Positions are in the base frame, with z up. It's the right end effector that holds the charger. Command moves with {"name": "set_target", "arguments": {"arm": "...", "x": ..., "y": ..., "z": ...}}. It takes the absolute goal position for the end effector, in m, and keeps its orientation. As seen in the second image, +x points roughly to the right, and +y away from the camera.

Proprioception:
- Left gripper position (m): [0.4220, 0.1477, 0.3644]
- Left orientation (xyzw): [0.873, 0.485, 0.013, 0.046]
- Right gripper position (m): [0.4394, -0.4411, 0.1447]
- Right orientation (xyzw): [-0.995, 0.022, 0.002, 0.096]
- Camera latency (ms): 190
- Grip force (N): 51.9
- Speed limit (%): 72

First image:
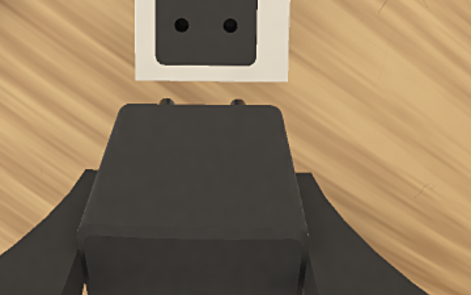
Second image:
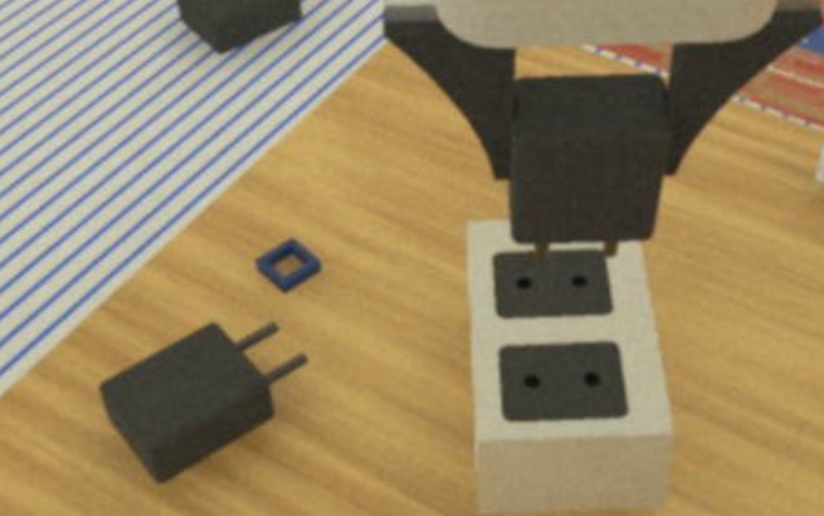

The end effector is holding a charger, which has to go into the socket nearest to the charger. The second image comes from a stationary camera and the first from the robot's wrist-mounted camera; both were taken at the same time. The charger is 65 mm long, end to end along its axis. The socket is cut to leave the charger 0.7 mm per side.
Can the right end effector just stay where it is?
{"name": "set_target", "arguments": {"arm": "right", "x": 0.4394, "y": -0.4411, "z": 0.1447}}
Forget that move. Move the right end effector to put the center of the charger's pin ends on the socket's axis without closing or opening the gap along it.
{"name": "set_target", "arguments": {"arm": "right", "x": 0.4388, "y": -0.4289, "z": 0.1447}}
